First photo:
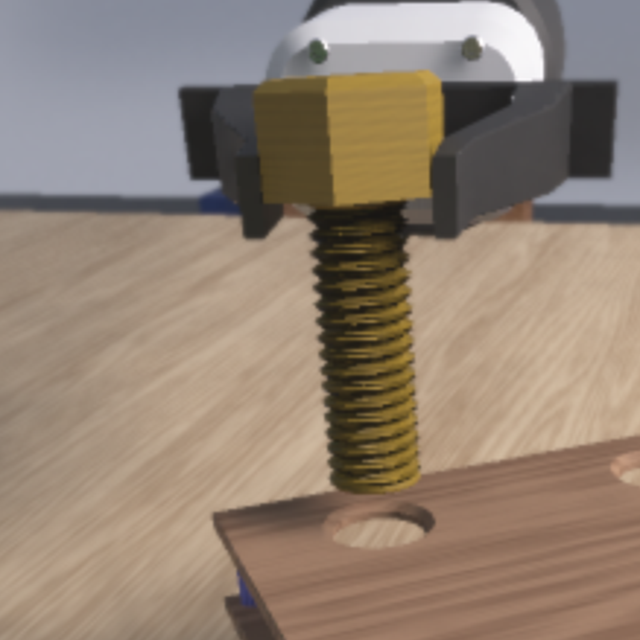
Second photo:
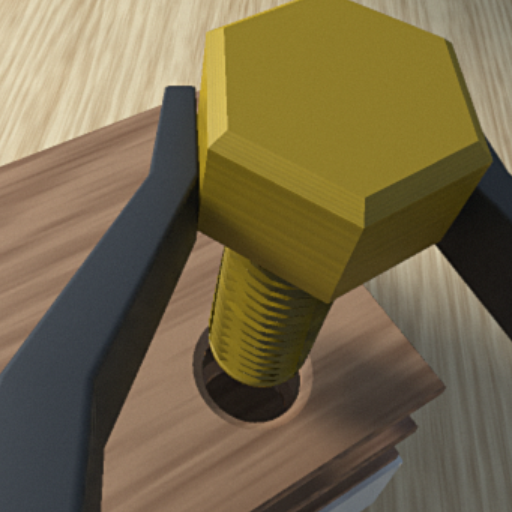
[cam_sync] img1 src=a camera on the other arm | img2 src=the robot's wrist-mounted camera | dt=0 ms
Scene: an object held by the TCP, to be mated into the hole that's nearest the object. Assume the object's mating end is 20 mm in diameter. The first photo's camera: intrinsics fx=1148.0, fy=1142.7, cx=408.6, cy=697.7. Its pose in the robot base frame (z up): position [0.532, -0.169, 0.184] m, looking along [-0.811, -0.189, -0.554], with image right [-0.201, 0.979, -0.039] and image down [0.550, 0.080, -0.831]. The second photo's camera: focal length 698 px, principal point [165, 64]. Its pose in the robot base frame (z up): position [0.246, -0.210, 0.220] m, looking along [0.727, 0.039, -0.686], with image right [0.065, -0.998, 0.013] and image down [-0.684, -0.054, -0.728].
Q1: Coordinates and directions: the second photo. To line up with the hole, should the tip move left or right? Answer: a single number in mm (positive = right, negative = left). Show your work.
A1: Tip at [257, 336], hole at [252, 366]
Gap along the axis ≈ 10.5 mm
Pushed straight in, it lands at [251, 360]
Its miss has a component of 1.8 px left
Scale that way ≈ 4.99 px/mm
Offset = 1.8 / 4.99 = 0.4 mm
So: +0.4
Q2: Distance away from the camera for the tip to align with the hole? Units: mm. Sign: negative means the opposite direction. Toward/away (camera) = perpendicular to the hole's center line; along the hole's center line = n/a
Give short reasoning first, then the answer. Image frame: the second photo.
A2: The second photo: tip at [257, 336], hole at [252, 366]
The first photo: tip at [375, 480], hole at [378, 523]
Let g be the gap along the axis, d the offset away from the second photo's camera, and s the offset to the right in the second photo
s ≈ -0.4 mm
In the second photo it looks 5.5 mm out along the axis: 0.41 g + 0.91 d = 5.5
In the first photo it looks 9.0 mm out along the axis: 0.91 g - 0.37 d + 0.2 s = 9.0
Solving: g = 10.5 mm, d = 1.3 mm
So: -1.3
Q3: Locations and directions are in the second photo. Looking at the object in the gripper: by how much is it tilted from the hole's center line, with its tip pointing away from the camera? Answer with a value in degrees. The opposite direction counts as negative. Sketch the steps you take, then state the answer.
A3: If it were straight, the object would be seen about 26° from end-on
It's seen about 23° from end-on
Its upper end leans 26 - 23 = 3° toward the camera, so its tip points away from the camera
So: +3
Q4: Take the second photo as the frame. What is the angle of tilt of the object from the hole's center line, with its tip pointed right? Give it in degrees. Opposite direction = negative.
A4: -2
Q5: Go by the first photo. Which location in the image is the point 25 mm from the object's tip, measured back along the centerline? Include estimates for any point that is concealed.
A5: [367, 361]
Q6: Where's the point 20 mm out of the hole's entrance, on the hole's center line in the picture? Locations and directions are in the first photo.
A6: [373, 435]
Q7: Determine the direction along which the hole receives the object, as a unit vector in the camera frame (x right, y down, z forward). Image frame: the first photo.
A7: [0.04, 0.83, 0.55]
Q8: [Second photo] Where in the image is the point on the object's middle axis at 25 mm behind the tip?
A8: [276, 279]
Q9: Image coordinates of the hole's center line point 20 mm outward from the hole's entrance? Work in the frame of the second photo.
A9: [262, 320]
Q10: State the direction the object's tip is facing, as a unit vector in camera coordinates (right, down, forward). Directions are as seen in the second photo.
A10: [-0.03, 0.68, 0.74]
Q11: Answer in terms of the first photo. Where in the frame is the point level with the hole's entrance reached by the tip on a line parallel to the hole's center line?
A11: [377, 525]
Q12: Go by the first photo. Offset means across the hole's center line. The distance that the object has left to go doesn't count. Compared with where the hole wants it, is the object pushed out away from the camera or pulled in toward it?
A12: Pulled in
